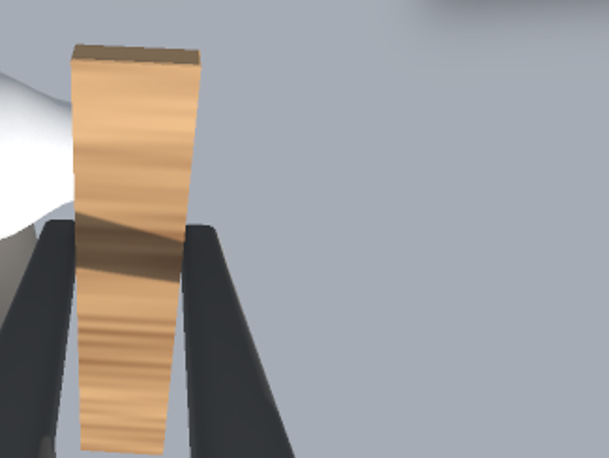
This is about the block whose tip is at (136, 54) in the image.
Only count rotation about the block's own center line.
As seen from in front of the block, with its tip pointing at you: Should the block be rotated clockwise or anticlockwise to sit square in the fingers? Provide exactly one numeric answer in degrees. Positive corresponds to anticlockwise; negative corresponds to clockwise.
1.7
